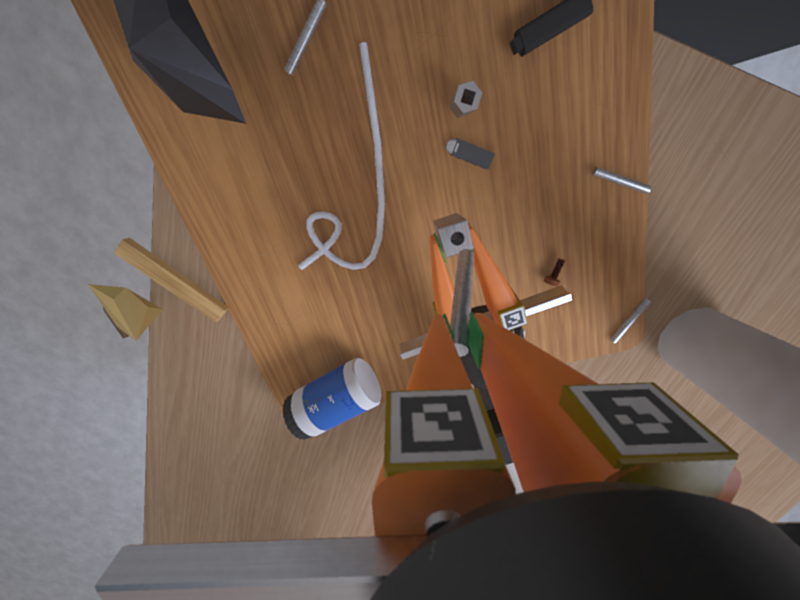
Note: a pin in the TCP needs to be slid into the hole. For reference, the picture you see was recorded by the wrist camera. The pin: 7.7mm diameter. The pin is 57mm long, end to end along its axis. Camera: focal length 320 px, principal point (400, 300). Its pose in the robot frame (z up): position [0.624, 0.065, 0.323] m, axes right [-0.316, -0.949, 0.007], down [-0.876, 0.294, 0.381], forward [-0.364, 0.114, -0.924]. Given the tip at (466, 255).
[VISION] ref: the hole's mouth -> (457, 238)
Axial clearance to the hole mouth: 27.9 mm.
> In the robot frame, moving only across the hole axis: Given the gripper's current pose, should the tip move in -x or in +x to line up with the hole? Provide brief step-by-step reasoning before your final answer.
Move right ≈ 0.7 mm, along [-0.32, -0.95, -0.01]
Move down in the image ≈ -2.6 mm, along [-0.95, 0.32, 0.00]
x: 0.7 × -0.32 + -2.6 × -0.95 = 2.2 mm
Answer: +x
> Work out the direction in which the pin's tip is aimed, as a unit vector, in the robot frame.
[0.30, -0.31, -0.90]
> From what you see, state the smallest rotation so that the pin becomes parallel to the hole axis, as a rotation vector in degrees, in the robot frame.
[19, 18, 0]
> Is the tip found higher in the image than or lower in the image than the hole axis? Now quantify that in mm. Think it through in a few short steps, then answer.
Tip at (466, 255), hole at (457, 238)
Gap along the axis ≈ 27.9 mm
Pushed straight in, it lands at (456, 243)
Its miss has a component of 4.5 px down in the image
Scale that way ≈ 1.76 px/mm
Offset = 4.5 / 1.76 = 2.6 mm
Answer: lower, 2.6 mm
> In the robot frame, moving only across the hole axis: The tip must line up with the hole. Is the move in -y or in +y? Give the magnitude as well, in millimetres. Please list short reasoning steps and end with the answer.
Move right ≈ 0.7 mm, along [-0.32, -0.95, -0.01]
Move down in the image ≈ -2.6 mm, along [-0.95, 0.32, 0.00]
y: 0.7 × -0.95 + -2.6 × 0.32 = -1.5 mm
Answer: -y, 1.5 mm
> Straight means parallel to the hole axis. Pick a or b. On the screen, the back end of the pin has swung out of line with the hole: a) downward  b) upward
a
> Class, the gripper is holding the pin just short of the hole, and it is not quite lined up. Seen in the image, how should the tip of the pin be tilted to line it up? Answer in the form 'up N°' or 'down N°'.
down 23°
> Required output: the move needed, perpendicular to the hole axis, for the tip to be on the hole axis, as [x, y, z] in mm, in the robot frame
[2.2, -1.5, 0.0]
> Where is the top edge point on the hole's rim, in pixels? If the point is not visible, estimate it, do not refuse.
(458, 231)
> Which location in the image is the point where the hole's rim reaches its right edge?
(464, 238)
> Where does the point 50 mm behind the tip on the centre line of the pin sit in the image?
(458, 334)
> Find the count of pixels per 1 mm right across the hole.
1.8
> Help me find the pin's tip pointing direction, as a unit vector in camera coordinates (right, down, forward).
[0.20, -0.70, 0.69]
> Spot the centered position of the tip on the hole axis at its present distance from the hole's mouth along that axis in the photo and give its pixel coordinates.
(467, 250)
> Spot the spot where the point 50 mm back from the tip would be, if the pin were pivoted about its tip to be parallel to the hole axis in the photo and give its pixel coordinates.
(495, 291)
